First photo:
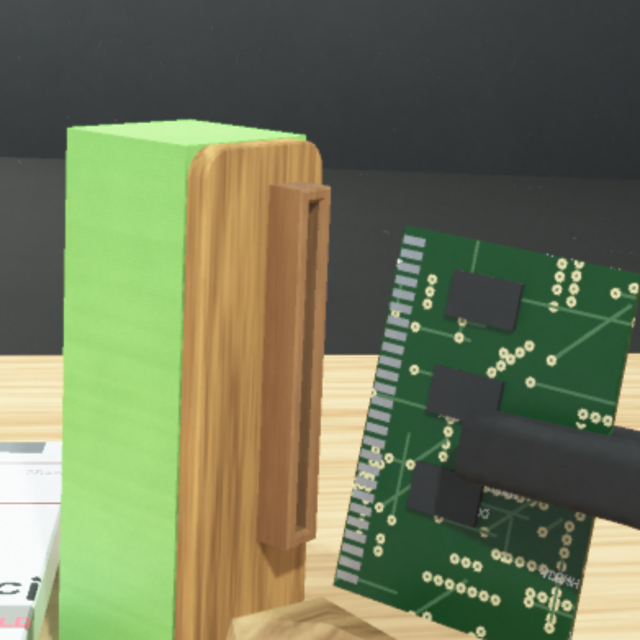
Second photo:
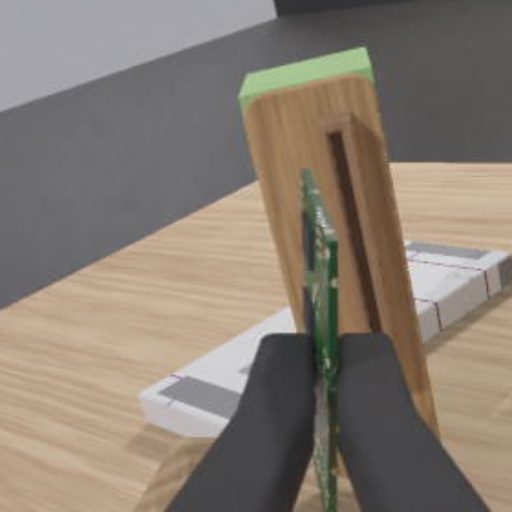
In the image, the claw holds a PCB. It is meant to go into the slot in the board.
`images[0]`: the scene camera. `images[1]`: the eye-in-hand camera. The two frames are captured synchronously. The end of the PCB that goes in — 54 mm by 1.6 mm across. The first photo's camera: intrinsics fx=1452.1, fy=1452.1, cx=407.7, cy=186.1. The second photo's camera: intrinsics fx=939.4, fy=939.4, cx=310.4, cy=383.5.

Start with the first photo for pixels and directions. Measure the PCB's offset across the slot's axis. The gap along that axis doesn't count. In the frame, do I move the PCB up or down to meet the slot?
up
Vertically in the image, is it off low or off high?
Low
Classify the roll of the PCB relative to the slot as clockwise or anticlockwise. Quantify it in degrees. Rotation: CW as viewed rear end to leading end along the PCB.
clockwise, 11.9 deg
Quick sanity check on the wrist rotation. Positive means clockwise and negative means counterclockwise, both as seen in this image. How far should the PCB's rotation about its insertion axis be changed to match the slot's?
-11.9°
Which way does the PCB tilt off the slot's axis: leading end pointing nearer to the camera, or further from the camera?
nearer
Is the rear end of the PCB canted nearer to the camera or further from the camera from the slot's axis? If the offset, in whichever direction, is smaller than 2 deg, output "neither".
further
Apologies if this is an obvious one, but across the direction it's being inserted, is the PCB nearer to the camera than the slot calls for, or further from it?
nearer
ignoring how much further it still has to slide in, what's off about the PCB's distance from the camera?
it's too close
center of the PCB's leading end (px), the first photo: (370, 404)
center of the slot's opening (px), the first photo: (310, 370)
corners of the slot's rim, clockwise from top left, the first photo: (311, 204), (322, 202), (308, 529), (298, 533)
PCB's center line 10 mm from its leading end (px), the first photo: (429, 421)
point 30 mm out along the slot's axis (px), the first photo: (461, 409)
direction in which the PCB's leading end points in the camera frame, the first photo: [-0.86, -0.17, 0.49]
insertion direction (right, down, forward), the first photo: [-0.80, -0.12, 0.59]
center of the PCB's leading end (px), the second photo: (306, 305)
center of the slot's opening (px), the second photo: (361, 260)
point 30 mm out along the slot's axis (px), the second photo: (368, 316)
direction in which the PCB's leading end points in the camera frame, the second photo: [-0.12, -0.48, 0.87]
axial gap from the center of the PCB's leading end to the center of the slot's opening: 21.7 mm
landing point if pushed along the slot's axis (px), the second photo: (307, 265)
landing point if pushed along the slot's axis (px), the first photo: (262, 375)
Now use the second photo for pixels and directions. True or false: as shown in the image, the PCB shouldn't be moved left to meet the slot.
True
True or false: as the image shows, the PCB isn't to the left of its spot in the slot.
False
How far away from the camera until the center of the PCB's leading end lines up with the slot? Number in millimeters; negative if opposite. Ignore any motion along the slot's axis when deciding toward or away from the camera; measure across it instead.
-0.6
